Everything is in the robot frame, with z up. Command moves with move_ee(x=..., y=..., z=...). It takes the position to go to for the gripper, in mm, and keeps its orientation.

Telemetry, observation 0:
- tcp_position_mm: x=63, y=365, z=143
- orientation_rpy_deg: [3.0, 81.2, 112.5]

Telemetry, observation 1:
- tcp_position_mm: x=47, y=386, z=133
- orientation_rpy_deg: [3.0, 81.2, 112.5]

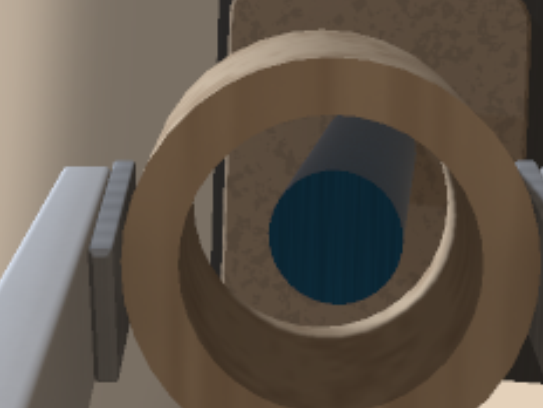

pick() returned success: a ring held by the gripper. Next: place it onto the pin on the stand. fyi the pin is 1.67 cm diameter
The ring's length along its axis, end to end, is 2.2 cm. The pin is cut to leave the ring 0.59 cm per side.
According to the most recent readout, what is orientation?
[3.0, 81.2, 112.5]
